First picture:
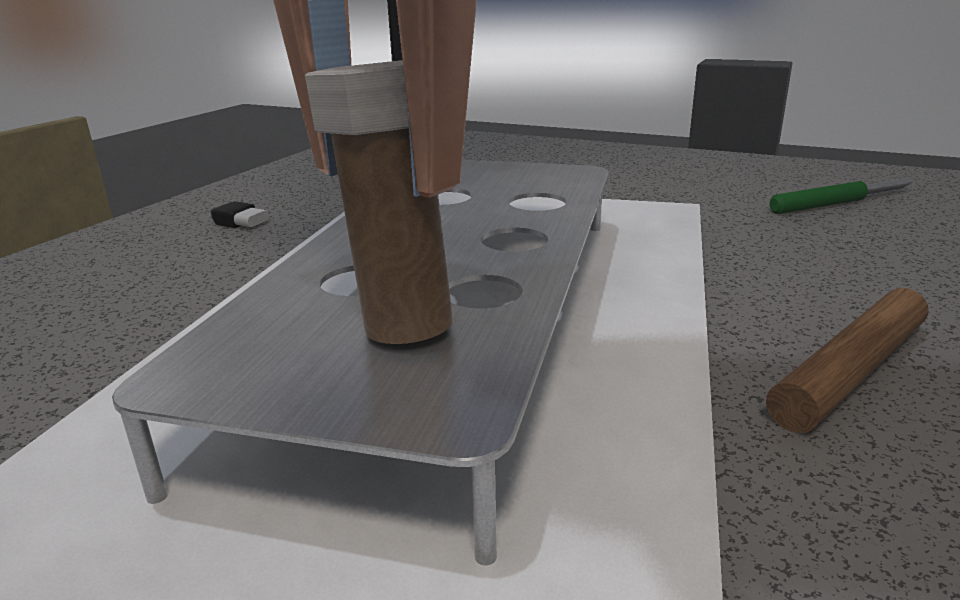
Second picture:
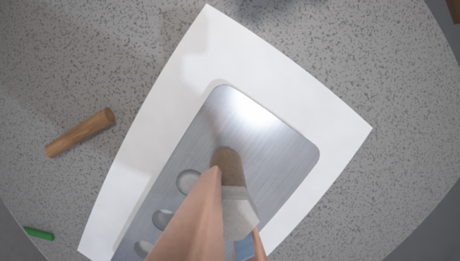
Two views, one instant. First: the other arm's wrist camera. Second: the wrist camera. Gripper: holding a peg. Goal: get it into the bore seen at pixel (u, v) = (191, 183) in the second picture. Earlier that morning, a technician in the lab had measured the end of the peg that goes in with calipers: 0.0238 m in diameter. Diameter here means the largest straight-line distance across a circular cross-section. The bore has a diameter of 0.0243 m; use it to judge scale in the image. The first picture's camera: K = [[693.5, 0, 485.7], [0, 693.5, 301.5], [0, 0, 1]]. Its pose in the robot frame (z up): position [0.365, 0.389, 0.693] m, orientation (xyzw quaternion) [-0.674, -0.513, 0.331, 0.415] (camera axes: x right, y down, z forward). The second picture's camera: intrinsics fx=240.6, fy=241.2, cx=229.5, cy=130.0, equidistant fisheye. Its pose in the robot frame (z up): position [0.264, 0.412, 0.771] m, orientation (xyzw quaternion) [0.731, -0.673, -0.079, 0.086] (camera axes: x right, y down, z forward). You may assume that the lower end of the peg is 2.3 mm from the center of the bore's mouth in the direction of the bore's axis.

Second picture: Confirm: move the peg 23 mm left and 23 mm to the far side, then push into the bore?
Not yet. Tilt the peg's rear end 3° left and 4° to the near side, pivoting on its tip. Then make that move, and push it straight in.
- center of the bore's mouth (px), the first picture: (482, 290)
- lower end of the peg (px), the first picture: (409, 324)
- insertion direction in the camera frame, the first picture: [0.02, 0.90, 0.44]
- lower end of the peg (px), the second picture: (225, 163)
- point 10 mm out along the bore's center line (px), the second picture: (189, 189)
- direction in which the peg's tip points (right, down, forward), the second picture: [-0.04, -0.31, 0.95]
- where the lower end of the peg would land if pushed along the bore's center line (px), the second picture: (225, 162)
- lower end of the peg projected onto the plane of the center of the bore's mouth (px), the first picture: (409, 331)
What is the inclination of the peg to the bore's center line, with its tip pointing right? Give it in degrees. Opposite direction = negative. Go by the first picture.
4
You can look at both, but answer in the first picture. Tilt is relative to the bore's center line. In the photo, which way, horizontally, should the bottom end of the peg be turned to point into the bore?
Left
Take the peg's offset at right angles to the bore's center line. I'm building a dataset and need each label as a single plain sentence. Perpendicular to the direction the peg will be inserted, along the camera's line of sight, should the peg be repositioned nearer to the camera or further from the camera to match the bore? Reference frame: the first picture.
It should be repositioned further from the camera.
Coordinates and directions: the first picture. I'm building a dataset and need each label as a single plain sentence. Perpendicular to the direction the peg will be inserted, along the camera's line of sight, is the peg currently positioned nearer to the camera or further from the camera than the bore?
It is positioned nearer to the camera.
